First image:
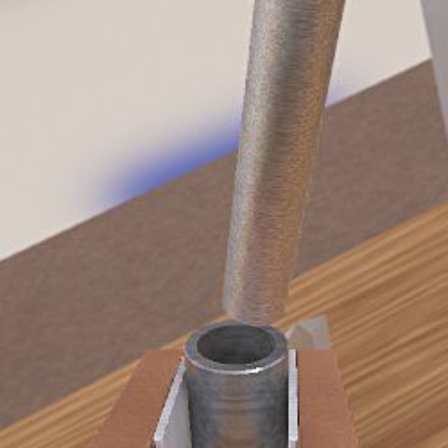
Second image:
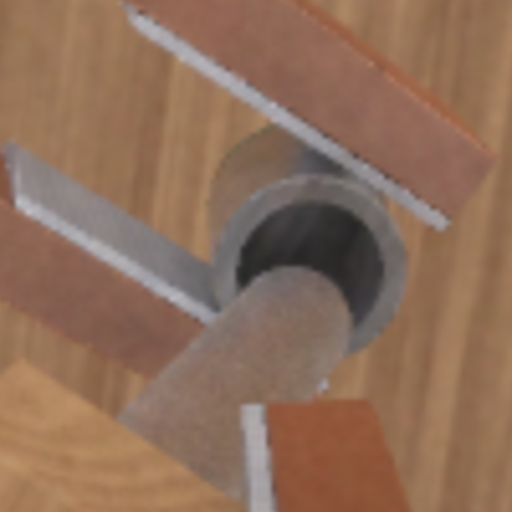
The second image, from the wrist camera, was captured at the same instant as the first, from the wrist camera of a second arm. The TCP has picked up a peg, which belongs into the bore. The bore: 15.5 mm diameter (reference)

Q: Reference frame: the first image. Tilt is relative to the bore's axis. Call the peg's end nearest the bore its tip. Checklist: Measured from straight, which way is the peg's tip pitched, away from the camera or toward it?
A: The tip is pitched 14.2° away from the camera.
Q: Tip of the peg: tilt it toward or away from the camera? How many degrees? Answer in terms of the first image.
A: Toward, 14.2°
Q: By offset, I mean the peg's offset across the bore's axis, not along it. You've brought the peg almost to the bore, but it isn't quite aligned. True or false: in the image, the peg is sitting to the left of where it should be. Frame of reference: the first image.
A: False
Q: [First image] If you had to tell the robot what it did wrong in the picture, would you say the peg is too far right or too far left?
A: I'd say it's too far right.
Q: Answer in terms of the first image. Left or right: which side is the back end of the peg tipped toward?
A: Right
